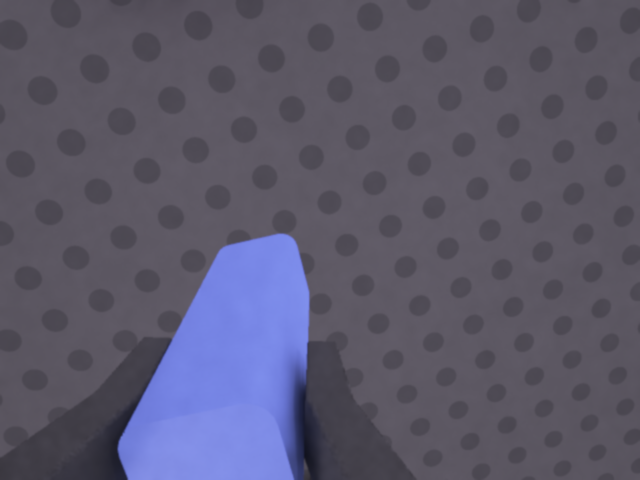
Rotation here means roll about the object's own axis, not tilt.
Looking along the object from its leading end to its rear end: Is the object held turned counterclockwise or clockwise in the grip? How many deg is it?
14.7° clockwise
